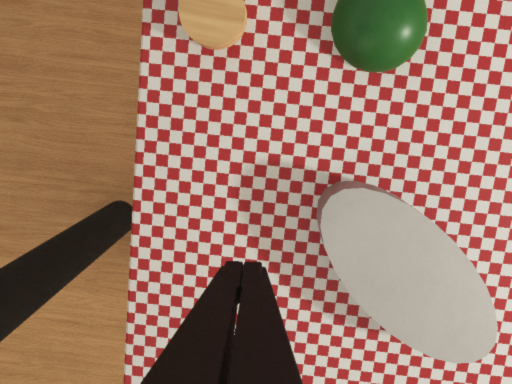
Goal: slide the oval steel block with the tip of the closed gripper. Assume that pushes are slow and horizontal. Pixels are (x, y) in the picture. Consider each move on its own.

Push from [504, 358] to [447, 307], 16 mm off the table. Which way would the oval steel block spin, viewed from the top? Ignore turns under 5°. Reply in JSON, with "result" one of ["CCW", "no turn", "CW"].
{"result": "no turn"}

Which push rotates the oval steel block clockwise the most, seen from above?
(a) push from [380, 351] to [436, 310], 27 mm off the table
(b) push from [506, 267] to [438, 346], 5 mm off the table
(b)
